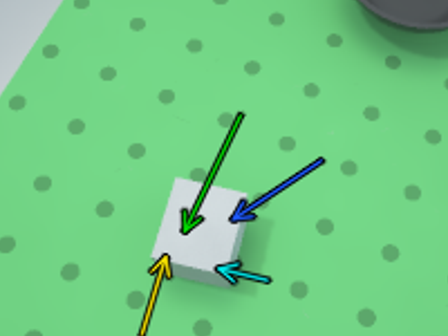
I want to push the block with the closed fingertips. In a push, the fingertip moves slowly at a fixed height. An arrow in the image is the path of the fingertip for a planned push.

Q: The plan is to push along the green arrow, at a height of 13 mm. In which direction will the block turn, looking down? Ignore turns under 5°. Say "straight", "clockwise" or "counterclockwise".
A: counterclockwise
